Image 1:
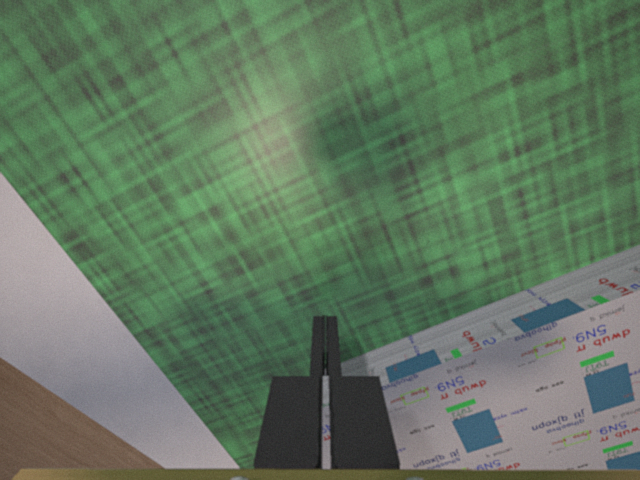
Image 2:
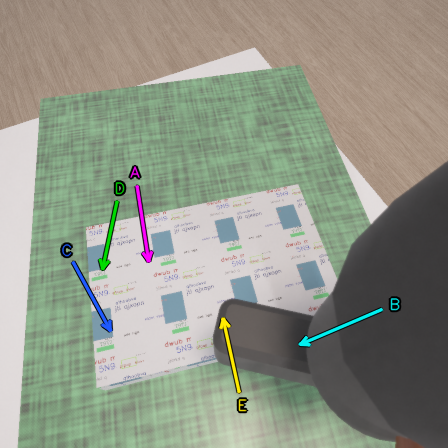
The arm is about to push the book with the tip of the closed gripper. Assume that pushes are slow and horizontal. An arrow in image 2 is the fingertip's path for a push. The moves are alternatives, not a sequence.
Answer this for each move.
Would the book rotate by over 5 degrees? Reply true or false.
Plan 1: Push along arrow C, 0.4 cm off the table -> true
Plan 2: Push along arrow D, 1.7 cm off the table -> true
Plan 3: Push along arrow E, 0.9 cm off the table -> false
